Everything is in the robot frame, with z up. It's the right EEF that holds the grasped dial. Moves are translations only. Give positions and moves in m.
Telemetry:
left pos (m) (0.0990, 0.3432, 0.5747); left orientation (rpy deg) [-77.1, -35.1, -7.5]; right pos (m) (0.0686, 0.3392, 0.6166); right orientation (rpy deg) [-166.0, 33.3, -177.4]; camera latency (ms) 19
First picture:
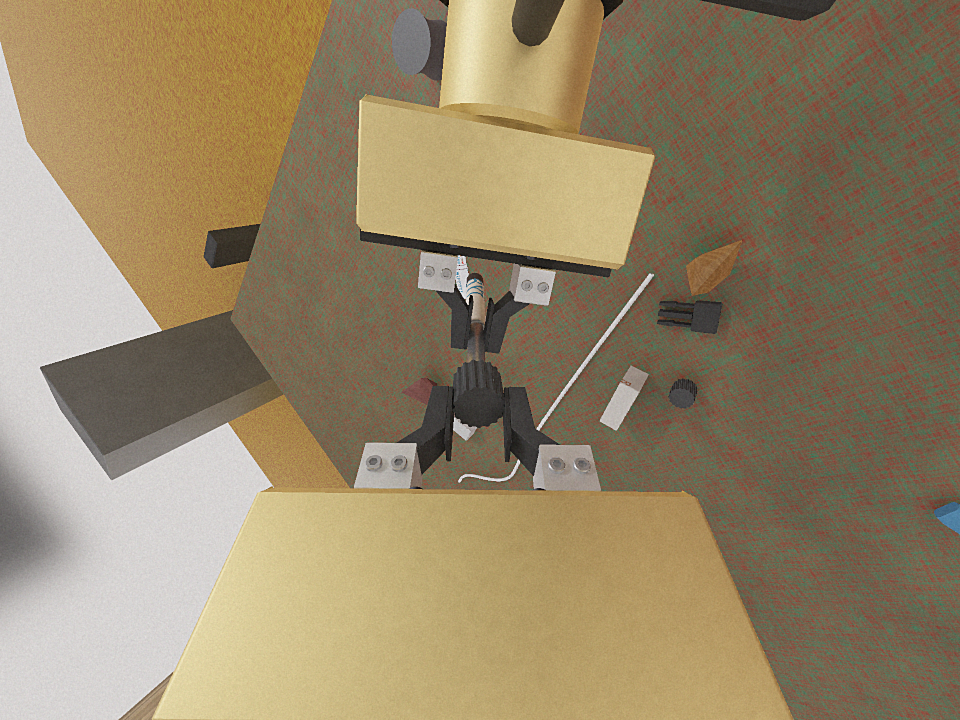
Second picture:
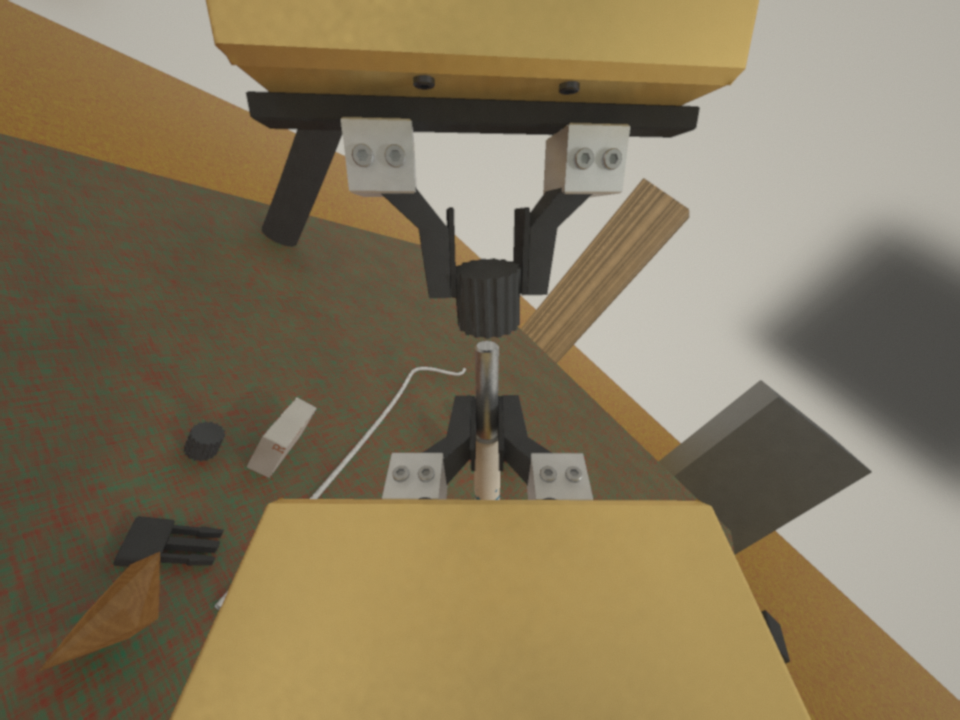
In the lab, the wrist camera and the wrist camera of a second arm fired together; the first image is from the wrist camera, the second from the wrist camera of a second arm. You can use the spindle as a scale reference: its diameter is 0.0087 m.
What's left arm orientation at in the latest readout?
[-77.1, -35.1, -7.5]
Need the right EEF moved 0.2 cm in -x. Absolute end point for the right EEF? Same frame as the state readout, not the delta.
(0.0666, 0.3392, 0.6166)
